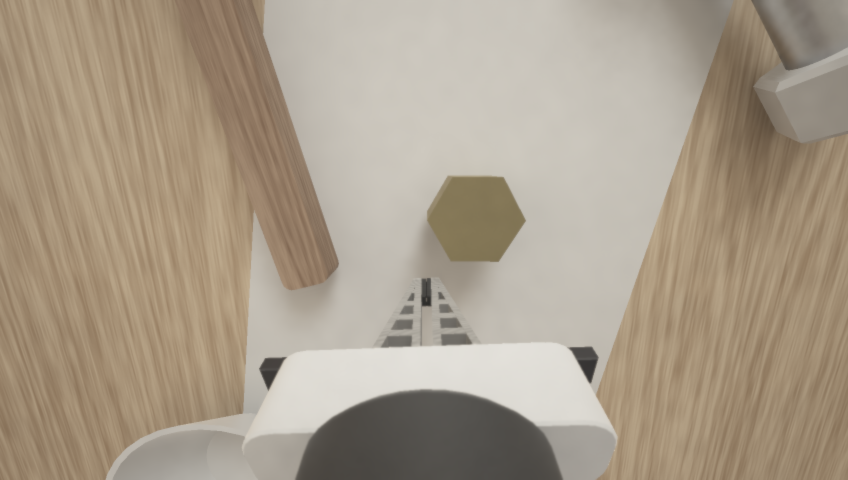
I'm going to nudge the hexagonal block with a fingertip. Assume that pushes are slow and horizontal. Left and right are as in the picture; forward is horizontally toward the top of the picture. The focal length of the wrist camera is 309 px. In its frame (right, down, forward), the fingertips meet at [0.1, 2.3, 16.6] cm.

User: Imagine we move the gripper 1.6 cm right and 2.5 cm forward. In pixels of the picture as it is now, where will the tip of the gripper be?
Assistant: [458, 238]

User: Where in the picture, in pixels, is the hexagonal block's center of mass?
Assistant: [471, 215]

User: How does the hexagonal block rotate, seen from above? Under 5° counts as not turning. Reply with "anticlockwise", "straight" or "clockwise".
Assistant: straight
